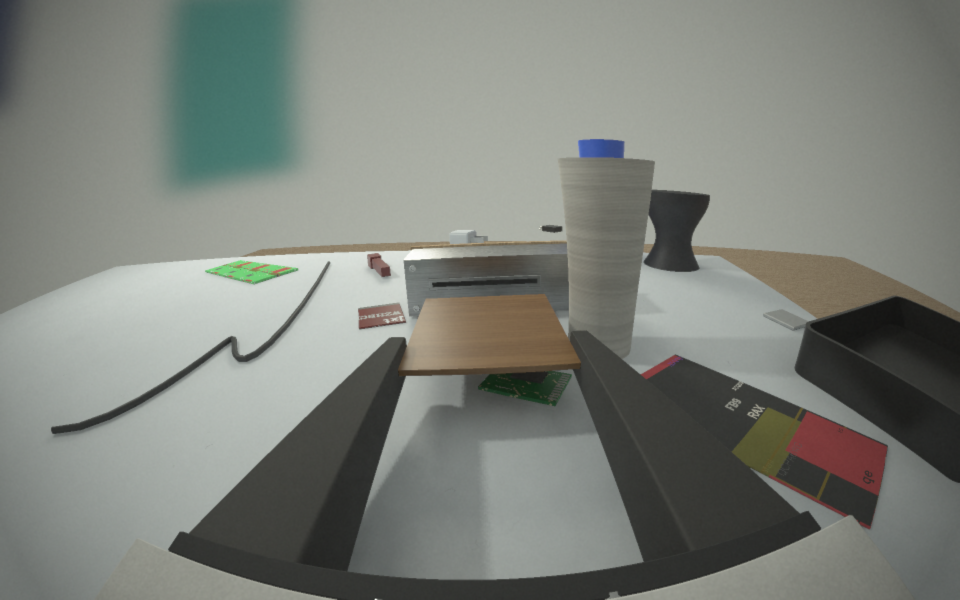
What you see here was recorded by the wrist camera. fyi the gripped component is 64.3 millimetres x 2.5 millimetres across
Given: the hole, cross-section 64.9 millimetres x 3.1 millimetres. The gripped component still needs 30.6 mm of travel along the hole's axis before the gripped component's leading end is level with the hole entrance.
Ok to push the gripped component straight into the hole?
Yes. It's lined up and straight, so slide it straight in.
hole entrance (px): (484, 282)
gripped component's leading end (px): (485, 298)
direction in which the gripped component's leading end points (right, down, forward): [-0.01, -0.32, 0.95]
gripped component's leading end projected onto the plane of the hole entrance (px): (484, 282)
